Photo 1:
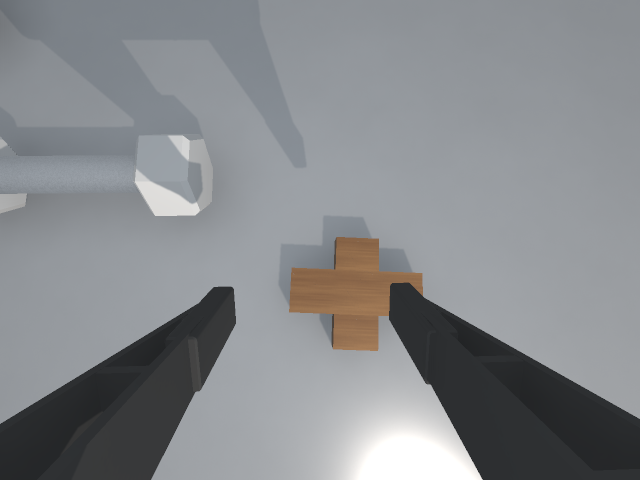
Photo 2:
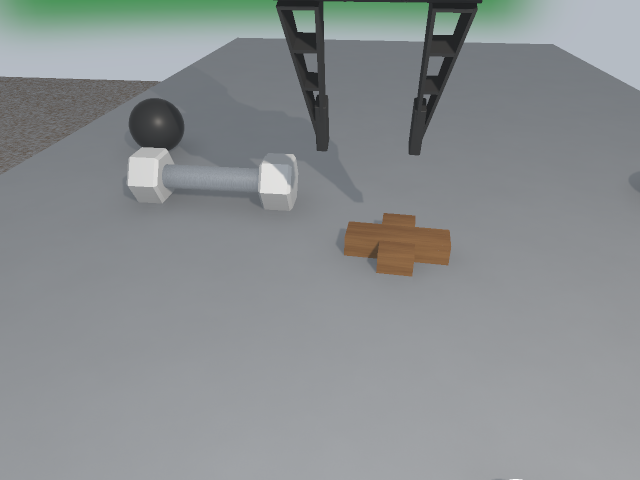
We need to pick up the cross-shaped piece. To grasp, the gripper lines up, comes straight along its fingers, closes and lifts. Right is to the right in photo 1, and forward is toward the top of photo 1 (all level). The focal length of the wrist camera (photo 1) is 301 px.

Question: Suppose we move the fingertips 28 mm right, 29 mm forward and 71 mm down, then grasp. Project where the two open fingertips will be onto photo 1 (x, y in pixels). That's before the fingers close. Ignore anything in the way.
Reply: (308, 253) and (402, 251)

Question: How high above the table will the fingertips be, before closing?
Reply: 22 mm

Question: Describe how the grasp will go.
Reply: The fingers miss it, and close on air.

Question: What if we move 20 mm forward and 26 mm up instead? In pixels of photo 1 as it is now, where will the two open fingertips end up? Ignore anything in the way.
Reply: (217, 244) and (407, 241)

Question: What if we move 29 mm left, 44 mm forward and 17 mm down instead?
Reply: (187, 208) and (317, 206)

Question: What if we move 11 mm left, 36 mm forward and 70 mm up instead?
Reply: (87, 124) and (420, 122)

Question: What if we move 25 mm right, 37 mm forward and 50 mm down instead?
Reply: (303, 235) and (407, 234)

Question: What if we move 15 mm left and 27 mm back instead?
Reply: (192, 378) and (353, 373)

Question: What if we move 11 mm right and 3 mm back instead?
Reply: (263, 313) and (416, 309)

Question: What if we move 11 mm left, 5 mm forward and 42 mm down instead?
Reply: (235, 291) and (349, 288)

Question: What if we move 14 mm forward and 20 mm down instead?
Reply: (247, 273) and (377, 270)
